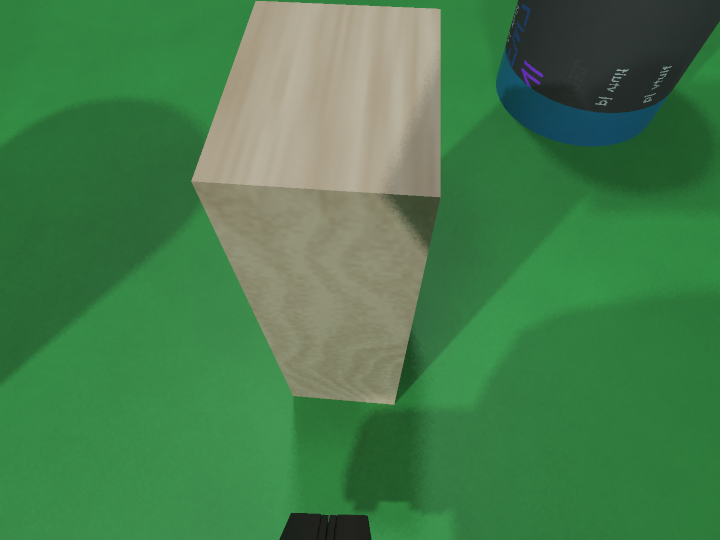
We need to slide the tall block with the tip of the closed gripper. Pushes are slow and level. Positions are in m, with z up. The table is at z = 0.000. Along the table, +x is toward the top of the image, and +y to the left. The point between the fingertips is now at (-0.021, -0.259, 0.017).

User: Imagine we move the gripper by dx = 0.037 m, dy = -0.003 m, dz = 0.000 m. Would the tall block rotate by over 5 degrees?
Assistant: No.
